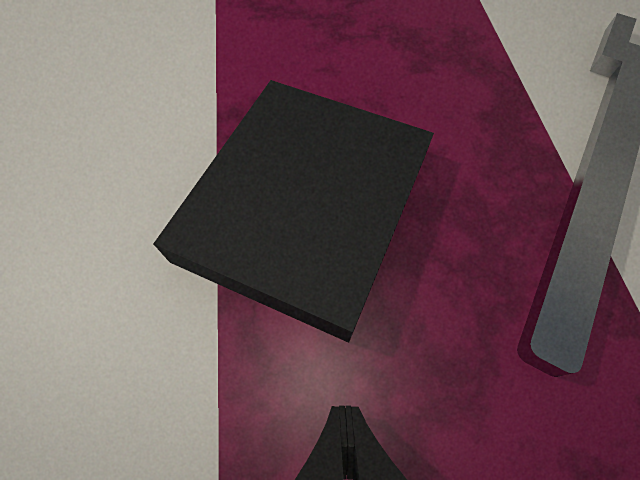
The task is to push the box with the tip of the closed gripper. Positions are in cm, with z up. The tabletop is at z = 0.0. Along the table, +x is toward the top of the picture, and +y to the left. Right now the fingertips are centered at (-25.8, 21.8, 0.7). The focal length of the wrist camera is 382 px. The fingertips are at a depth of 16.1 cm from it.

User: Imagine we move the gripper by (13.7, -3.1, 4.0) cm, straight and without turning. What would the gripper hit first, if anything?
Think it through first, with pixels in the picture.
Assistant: Path of the gripper's tip: (344, 420) to (405, 108)
Height above the table: 0.7 cm to 4.7 cm
After 3.1 cm, a finger hits the box at (352, 331).
Answer: The box
